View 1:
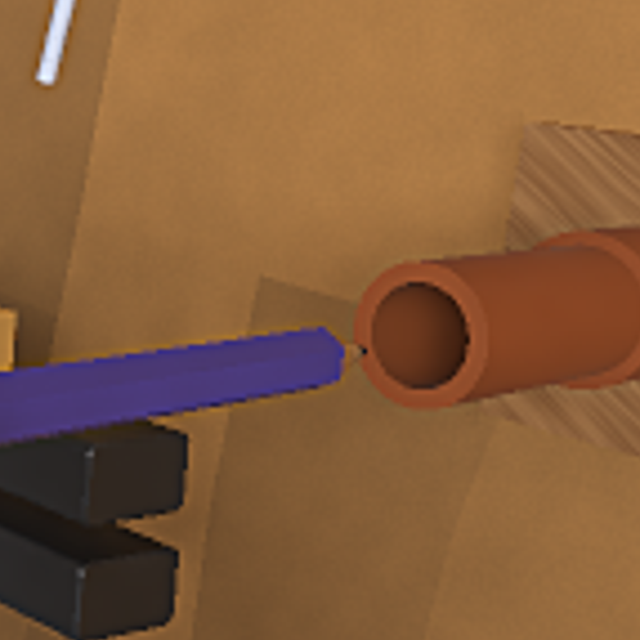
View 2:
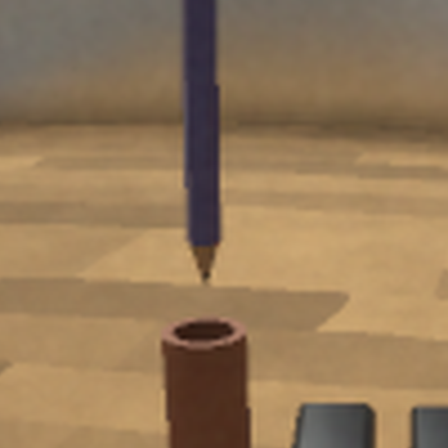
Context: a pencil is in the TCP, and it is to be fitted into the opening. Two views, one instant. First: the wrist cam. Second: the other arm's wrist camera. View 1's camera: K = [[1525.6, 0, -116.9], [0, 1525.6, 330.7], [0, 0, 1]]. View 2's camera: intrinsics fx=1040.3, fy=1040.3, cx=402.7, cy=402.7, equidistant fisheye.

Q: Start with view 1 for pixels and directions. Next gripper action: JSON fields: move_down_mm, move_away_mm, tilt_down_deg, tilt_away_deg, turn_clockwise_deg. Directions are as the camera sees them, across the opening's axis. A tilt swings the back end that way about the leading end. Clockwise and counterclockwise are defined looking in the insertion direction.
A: {"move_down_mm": -0.8, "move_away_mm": -0.7, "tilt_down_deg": 0, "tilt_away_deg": 0, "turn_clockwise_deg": 0}
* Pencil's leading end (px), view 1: (364, 350)
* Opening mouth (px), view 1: (418, 336)
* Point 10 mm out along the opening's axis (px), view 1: (374, 343)
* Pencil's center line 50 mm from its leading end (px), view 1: (88, 395)
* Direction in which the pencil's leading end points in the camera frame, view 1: [0.78, -0.09, 0.62]
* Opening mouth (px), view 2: (203, 331)
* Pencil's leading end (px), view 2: (205, 283)
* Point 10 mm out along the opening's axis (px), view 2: (202, 288)
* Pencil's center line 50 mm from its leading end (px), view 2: (199, 56)
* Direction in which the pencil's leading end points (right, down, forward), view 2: [-0.03, 0.91, 0.41]
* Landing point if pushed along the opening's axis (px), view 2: (207, 331)
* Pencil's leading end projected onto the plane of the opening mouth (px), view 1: (415, 342)
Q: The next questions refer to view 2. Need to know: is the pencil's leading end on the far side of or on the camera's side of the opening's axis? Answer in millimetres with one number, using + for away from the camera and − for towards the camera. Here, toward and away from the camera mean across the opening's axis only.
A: -0.6
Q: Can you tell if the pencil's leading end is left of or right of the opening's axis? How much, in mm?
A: Right, 0.9 mm
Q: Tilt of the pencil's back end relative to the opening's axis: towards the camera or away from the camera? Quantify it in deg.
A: 0 deg
